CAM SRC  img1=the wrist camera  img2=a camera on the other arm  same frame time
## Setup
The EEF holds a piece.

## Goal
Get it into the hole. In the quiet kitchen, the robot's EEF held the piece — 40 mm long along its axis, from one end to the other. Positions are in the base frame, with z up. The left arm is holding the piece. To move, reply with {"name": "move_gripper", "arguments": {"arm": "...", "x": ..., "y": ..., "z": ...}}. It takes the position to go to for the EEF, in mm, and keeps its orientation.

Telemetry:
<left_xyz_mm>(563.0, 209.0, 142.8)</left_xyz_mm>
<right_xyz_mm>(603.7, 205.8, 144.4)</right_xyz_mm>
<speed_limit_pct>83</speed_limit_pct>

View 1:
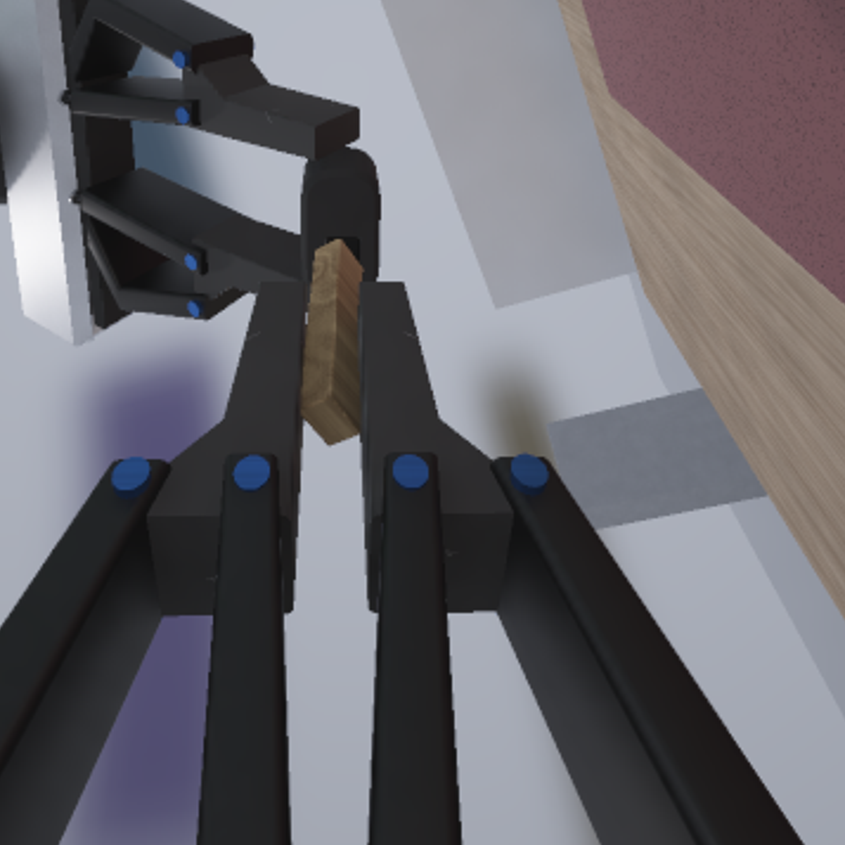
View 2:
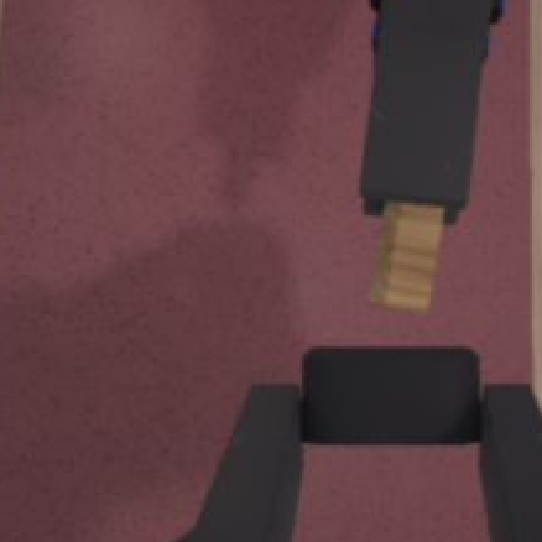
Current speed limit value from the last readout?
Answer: 83%
